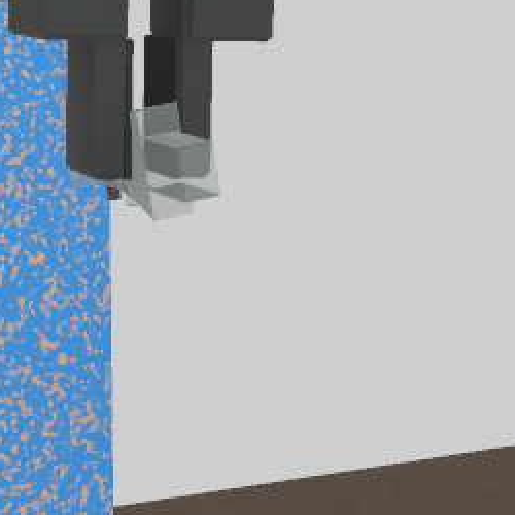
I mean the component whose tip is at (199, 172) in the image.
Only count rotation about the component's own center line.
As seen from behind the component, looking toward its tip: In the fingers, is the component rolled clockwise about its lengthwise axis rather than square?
yes
